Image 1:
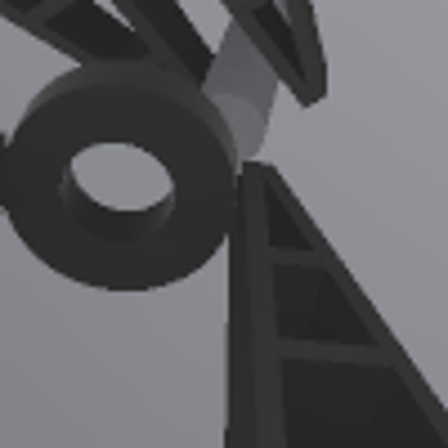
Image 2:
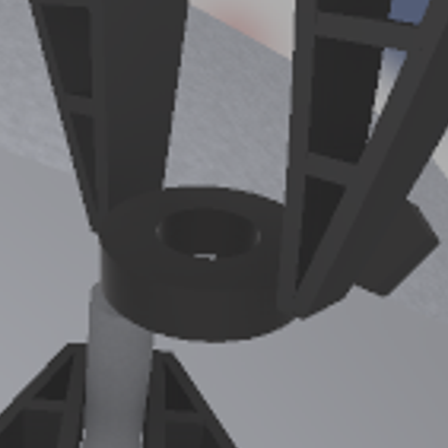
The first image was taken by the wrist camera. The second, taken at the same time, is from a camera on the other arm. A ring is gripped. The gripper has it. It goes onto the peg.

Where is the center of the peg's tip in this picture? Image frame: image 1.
(226, 130)

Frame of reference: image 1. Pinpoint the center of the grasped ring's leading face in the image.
(124, 164)

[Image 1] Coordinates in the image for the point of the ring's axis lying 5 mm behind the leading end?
(120, 181)

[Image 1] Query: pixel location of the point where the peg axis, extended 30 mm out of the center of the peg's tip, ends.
(190, 234)

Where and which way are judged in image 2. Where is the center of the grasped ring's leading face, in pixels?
(205, 280)

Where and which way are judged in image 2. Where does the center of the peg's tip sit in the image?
(124, 296)

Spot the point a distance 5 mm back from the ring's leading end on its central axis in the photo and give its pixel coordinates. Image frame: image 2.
(207, 252)

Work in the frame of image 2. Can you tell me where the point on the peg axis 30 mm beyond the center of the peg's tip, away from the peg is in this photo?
(138, 132)

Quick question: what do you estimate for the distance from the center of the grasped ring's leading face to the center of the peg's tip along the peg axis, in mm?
9 mm

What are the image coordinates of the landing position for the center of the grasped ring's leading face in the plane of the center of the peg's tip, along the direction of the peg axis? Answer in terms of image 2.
(198, 324)

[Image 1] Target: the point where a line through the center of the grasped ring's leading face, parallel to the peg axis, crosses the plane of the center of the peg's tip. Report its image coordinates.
(138, 137)

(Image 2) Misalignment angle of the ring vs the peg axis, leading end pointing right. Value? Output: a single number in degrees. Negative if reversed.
4.6

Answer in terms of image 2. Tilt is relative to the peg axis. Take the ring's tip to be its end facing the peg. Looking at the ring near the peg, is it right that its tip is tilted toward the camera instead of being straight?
Yes

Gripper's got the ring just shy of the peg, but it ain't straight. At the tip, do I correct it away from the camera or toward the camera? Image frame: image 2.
Away

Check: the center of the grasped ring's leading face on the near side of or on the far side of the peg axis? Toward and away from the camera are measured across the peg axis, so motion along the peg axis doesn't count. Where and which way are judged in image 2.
near side

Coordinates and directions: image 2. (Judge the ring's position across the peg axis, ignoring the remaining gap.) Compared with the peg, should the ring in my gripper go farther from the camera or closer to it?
It should go farther from the camera.
